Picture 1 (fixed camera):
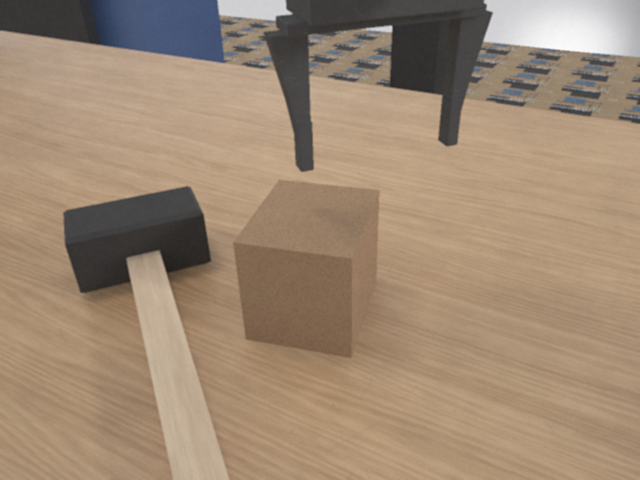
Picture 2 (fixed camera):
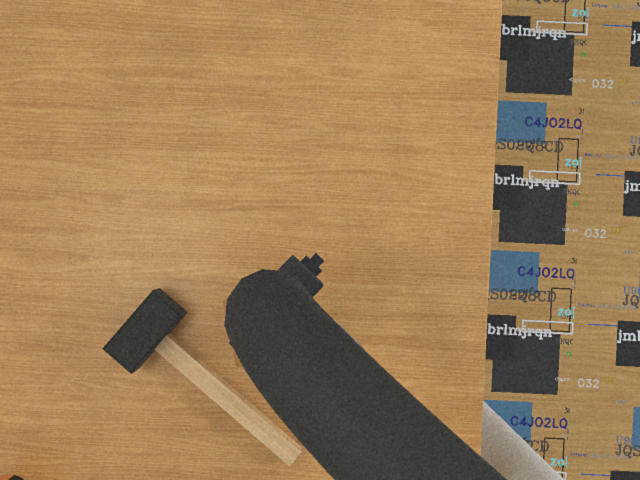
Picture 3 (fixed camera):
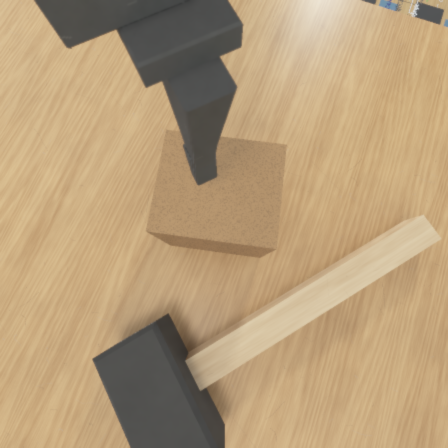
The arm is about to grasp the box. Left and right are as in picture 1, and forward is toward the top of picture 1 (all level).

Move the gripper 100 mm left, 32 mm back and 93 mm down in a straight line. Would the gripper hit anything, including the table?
Yes.
